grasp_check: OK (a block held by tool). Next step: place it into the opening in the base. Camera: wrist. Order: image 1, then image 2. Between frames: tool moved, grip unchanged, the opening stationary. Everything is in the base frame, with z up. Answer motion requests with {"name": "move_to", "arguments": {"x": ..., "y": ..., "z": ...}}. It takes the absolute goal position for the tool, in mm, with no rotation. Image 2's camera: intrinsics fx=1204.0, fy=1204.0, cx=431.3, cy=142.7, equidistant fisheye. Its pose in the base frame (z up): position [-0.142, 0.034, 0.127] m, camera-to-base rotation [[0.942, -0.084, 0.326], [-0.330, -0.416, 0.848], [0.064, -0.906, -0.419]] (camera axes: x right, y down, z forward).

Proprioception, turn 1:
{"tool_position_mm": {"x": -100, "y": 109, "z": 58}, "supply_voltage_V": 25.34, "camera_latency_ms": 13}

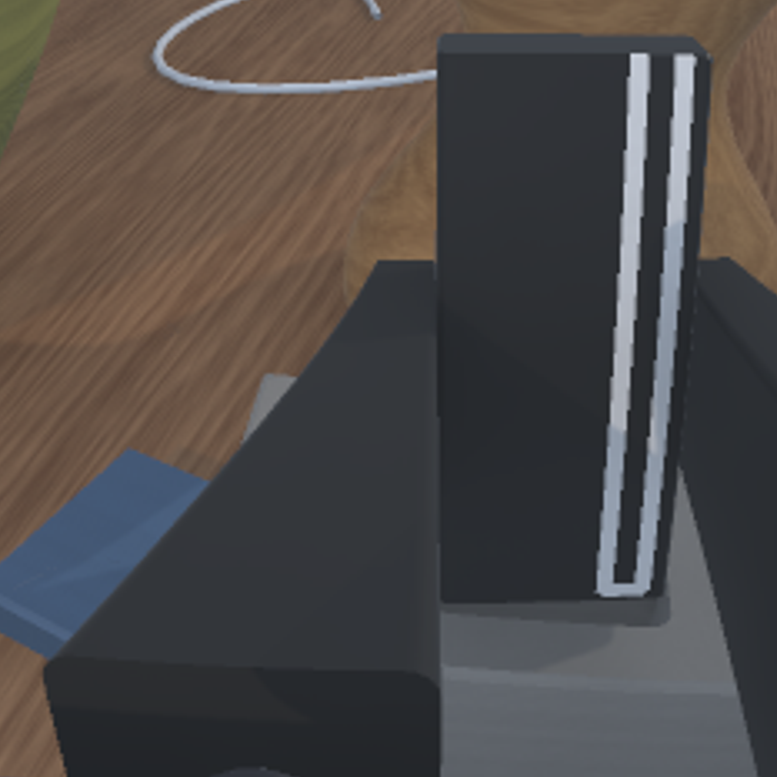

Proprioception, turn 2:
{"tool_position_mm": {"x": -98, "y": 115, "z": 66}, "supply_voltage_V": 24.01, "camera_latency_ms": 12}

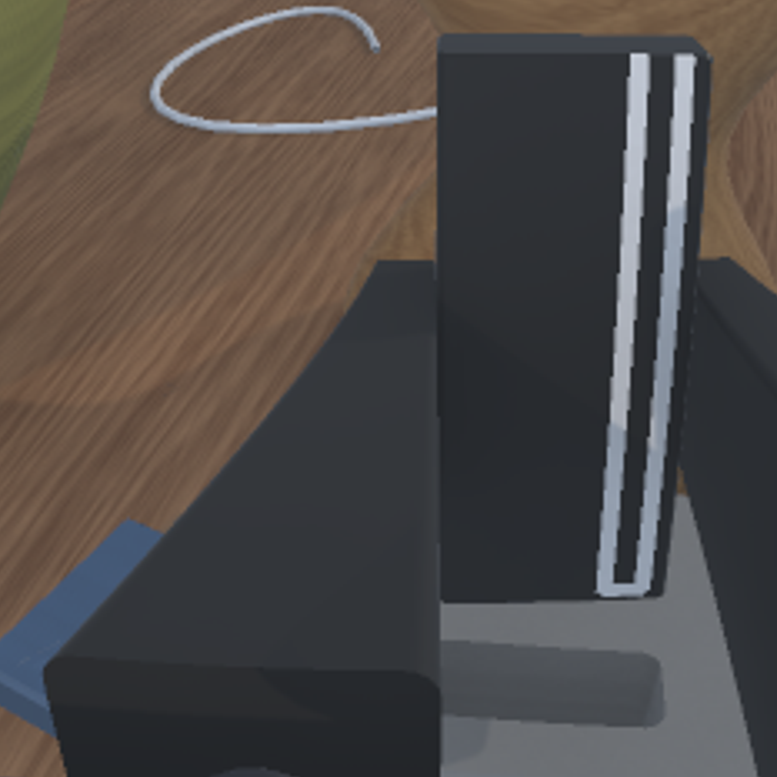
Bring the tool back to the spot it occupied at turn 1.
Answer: {"name": "move_to", "arguments": {"x": -100, "y": 109, "z": 58}}
